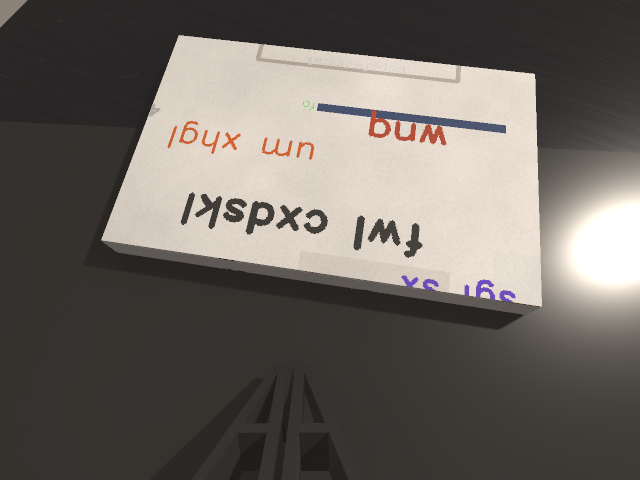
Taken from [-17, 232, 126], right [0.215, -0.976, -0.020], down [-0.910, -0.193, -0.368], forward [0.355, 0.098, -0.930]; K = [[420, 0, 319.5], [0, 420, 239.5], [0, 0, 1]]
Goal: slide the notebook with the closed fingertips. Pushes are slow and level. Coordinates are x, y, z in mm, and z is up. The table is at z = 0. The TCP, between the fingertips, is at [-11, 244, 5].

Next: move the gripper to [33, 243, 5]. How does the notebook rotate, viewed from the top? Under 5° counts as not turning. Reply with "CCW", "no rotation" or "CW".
no rotation
